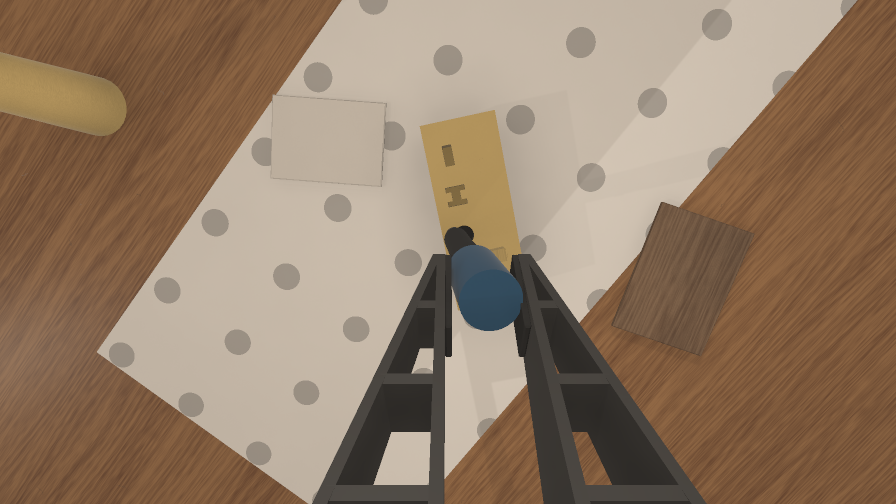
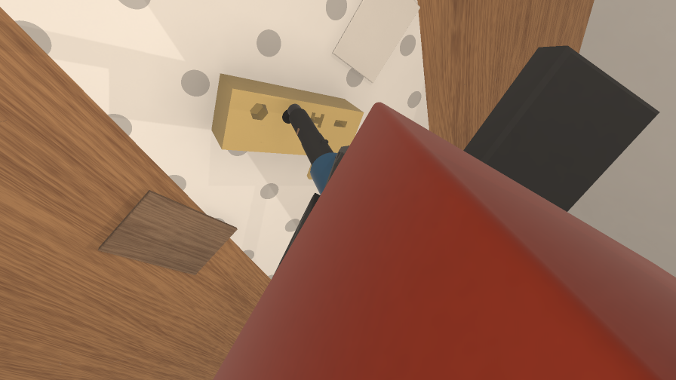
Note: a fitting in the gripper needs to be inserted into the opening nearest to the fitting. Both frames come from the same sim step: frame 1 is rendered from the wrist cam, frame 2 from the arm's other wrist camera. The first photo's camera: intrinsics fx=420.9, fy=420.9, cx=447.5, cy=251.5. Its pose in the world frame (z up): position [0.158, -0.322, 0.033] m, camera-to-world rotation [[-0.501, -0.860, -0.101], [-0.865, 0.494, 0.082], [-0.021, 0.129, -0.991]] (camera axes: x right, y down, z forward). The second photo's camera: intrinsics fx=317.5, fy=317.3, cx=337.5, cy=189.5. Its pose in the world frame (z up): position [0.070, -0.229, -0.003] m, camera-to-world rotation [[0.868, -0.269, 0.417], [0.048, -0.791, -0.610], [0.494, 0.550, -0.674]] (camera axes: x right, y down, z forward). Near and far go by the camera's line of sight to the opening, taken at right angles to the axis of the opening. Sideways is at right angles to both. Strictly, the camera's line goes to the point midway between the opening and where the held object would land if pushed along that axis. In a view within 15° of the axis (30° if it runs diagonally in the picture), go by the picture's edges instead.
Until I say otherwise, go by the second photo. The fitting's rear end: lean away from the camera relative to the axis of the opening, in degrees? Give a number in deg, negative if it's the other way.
-3

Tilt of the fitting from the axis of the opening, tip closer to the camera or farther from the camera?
farther

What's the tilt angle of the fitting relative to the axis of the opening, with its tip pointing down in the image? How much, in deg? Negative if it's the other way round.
-8

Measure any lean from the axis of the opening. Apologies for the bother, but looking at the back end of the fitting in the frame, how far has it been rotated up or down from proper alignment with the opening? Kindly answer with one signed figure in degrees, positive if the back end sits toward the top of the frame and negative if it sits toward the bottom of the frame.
-8°

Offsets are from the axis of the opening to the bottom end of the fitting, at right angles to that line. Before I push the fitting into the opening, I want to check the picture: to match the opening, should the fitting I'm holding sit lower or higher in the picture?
lower

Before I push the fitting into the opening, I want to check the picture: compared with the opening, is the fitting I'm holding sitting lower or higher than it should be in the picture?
higher
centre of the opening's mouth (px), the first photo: [464, 235]
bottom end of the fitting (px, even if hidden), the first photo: [453, 235]
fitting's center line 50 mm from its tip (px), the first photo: [468, 260]
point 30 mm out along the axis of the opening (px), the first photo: [465, 241]
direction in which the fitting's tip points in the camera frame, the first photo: [-0.10, -0.23, 0.97]
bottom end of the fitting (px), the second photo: [294, 109]
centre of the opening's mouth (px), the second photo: [289, 116]
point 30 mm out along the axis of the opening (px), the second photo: [310, 136]
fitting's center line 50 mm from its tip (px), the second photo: [319, 153]
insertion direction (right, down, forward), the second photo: [-0.49, -0.55, 0.67]
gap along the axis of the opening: 2 mm
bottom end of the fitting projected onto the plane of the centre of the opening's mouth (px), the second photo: [293, 108]
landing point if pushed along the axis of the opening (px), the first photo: [453, 235]

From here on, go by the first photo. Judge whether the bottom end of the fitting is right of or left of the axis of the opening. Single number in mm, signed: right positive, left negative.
-5

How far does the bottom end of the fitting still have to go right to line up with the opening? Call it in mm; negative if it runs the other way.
+5
